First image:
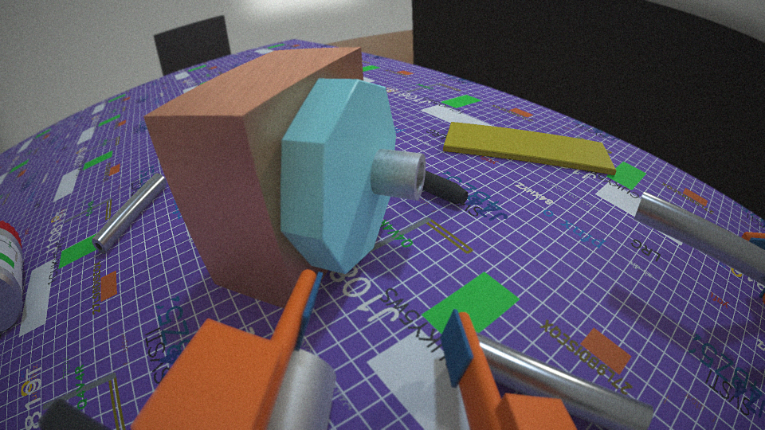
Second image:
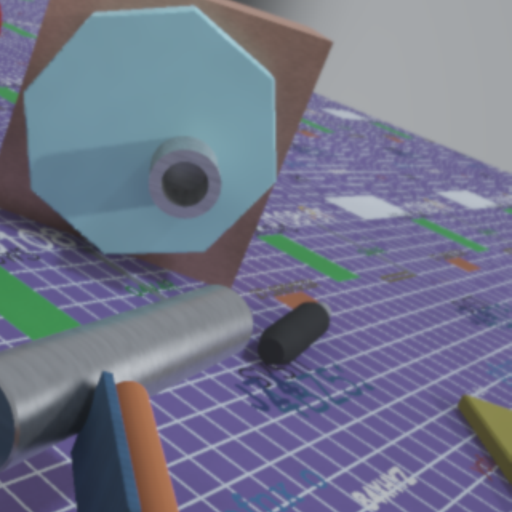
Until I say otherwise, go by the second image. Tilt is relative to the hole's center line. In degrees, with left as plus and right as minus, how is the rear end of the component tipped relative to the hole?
+25.1°
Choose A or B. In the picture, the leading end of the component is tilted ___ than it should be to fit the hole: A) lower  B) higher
A
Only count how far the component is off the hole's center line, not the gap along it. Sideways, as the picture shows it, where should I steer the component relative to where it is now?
Further left
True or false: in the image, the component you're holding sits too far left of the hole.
False
